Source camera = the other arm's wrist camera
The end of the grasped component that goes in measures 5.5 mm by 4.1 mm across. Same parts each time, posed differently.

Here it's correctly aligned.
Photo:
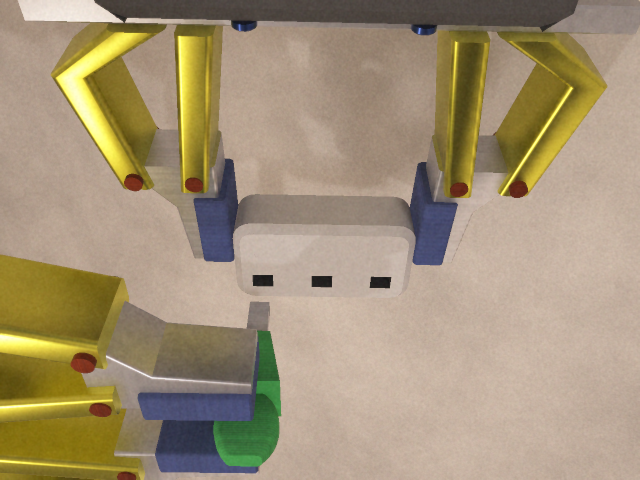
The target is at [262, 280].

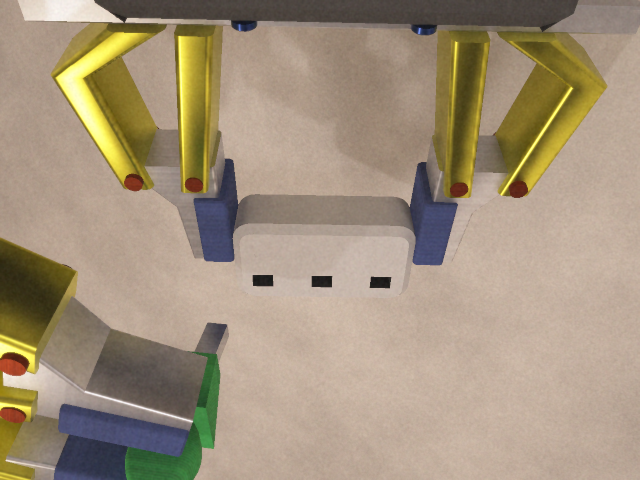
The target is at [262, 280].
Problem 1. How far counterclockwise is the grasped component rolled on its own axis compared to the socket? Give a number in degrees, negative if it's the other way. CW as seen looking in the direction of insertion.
3

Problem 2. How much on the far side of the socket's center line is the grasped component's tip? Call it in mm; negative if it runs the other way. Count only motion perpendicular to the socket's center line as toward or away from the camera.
-1

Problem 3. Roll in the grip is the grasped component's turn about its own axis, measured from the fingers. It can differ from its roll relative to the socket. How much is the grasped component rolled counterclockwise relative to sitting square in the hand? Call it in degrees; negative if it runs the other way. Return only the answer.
20

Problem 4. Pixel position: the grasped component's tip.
[218, 328]

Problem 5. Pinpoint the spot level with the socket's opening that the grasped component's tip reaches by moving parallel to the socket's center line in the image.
[228, 272]

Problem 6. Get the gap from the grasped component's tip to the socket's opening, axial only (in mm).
22

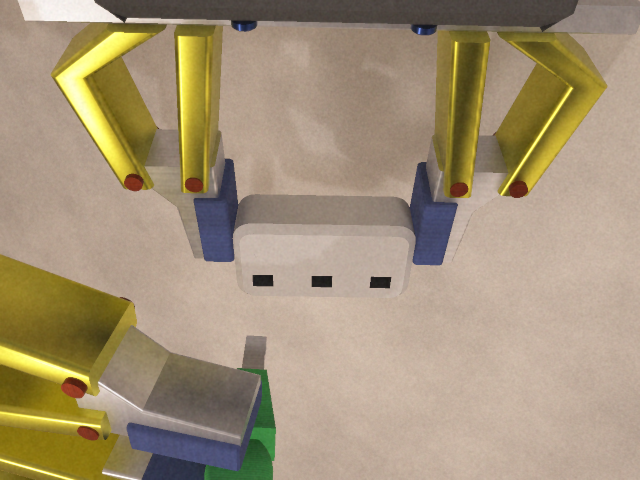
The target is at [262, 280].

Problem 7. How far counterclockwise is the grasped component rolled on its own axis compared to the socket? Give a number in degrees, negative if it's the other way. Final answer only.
-3

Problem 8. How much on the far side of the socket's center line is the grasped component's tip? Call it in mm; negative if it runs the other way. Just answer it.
3

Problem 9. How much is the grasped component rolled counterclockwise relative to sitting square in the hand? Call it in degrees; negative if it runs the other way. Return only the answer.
0

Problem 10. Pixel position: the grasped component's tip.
[256, 340]

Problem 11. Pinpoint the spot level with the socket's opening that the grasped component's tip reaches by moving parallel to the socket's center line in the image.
[262, 287]

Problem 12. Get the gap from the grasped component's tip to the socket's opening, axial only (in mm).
20

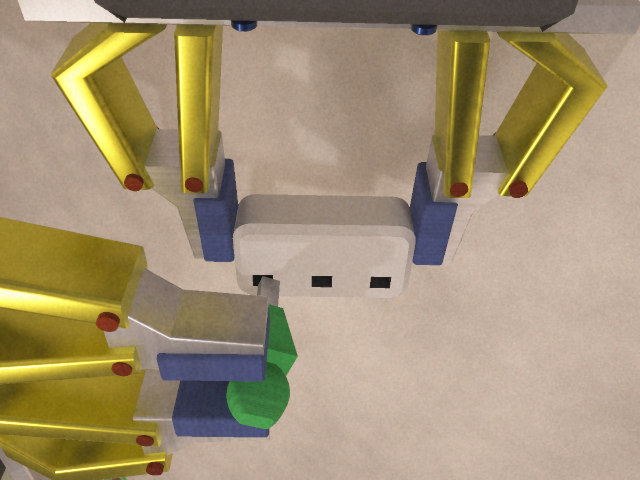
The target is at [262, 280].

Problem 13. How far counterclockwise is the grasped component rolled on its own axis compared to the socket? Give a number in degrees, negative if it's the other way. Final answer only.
-21

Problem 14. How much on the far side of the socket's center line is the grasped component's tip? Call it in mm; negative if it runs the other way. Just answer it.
0

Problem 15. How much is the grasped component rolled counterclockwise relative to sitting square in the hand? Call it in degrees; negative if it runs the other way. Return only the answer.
-21

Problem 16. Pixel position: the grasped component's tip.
[269, 282]

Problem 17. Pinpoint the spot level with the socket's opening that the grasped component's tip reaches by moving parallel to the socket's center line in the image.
[269, 282]

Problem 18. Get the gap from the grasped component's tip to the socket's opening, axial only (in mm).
0
